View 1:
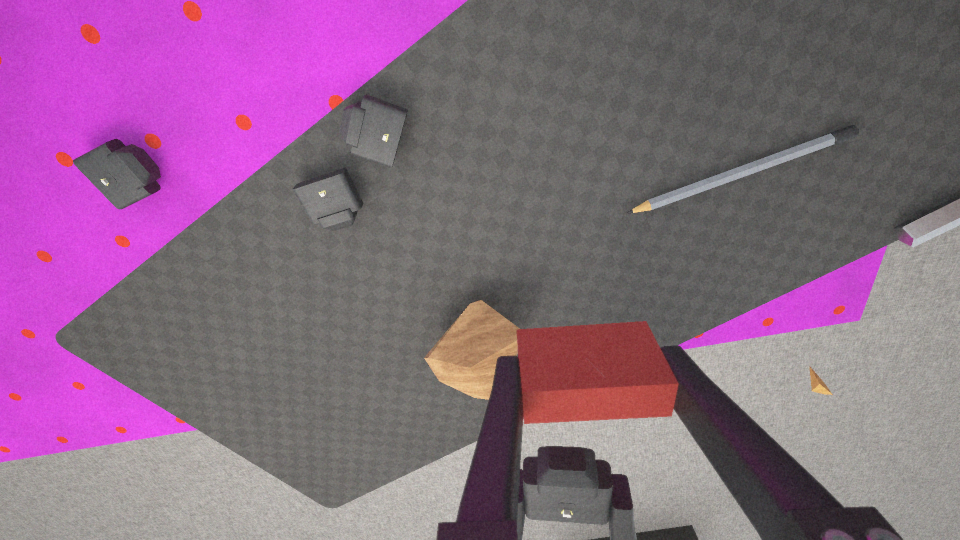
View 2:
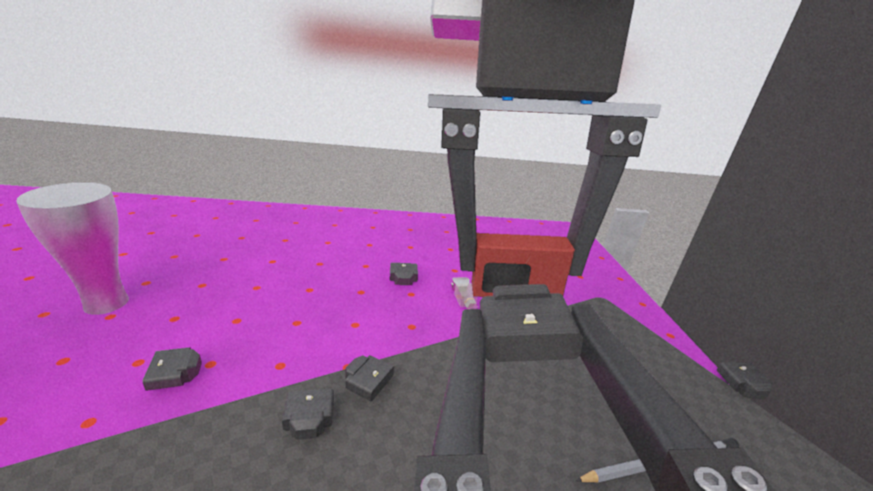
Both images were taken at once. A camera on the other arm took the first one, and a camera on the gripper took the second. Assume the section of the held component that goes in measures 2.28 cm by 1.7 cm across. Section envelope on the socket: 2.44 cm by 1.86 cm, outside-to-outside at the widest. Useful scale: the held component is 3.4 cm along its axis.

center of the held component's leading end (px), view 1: (566, 458)
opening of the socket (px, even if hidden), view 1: (564, 382)
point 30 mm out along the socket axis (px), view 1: (563, 435)
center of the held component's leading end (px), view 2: (517, 294)
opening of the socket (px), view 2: (506, 278)
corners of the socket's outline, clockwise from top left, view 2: (484, 262), (532, 264), (526, 294), (480, 292)
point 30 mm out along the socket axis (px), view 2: (515, 314)
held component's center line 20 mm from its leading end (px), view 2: (526, 323)
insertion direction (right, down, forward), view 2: [0.02, -0.46, 0.89]
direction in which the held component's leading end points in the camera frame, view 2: [0.02, -0.46, 0.89]
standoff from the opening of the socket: 30 mm
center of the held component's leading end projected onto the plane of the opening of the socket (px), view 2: (507, 261)
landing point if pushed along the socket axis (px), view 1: (567, 404)
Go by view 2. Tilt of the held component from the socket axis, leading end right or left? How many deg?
0 degrees
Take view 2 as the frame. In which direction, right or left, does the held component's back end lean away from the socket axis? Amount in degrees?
0 degrees
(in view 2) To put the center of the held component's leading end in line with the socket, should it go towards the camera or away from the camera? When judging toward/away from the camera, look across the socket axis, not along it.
away
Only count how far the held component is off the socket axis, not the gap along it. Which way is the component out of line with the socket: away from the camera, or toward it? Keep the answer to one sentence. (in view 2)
It is out of line toward the camera.
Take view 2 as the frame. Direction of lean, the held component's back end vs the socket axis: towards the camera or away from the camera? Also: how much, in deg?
0 degrees
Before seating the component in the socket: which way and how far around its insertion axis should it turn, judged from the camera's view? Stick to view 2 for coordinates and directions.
clockwise 6°
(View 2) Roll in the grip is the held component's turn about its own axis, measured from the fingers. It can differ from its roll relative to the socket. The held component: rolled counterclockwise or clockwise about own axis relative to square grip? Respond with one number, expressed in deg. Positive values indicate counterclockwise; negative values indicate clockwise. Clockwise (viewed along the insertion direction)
0
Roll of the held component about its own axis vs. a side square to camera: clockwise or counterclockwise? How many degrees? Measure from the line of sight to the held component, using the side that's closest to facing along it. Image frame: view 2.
clockwise, 15 degrees
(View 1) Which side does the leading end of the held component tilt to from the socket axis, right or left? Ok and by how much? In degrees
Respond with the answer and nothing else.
0 degrees
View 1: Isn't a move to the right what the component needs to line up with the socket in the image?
No
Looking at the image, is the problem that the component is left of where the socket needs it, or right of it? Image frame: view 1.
It's right of it.
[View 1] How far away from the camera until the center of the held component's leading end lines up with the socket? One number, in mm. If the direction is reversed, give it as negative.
10
